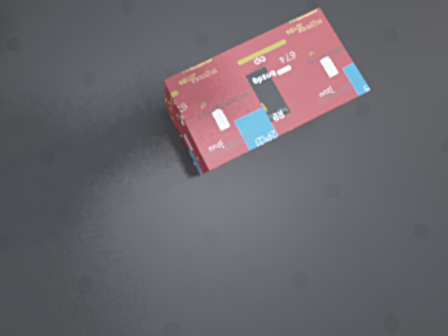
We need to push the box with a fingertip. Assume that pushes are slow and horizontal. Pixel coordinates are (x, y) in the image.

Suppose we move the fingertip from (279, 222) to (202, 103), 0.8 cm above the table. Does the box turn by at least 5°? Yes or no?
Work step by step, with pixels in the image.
In the image, it goes mostly up.
The center of mass is at (253, 100). Projected to the push's height, it's at (246, 109).
The push's line passes left of the center of mass.
Pushing up, left of the center of mass, turns it clockwise.
Answer: Yes
